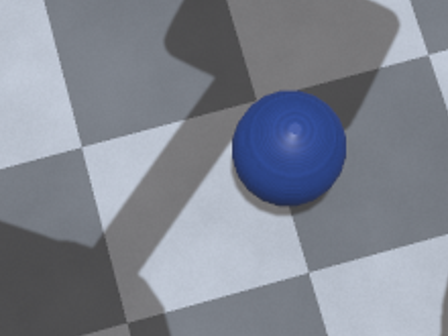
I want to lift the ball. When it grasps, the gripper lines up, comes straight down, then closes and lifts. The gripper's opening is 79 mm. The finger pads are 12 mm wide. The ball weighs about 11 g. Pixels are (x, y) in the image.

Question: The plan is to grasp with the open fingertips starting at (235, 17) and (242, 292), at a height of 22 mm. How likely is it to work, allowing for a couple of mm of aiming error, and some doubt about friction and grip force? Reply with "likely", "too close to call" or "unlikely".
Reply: too close to call
